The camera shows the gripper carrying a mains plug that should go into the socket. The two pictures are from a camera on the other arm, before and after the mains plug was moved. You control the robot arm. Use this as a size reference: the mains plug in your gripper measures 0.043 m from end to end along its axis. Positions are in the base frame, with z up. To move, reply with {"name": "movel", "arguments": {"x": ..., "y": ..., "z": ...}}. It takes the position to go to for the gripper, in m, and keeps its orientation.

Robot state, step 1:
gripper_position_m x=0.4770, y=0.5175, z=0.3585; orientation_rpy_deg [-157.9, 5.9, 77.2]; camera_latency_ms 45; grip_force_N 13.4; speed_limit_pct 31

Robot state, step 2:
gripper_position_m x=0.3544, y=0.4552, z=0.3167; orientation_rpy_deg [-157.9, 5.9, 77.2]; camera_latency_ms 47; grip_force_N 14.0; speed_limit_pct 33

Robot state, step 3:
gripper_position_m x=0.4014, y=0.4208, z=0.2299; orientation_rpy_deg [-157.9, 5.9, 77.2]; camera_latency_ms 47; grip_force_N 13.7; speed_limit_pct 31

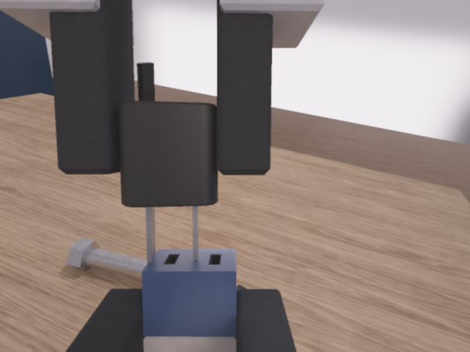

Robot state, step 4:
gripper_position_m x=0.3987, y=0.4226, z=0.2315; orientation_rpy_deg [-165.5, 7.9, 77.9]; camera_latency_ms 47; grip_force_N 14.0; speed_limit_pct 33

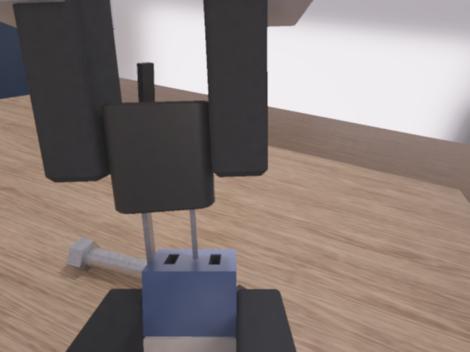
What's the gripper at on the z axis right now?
0.2315 m
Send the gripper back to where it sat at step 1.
{"name": "movel", "arguments": {"x": 0.4770, "y": 0.5175, "z": 0.3585}}
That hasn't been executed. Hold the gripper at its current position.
{"name": "movel", "arguments": {"x": 0.3987, "y": 0.4226, "z": 0.2315}}
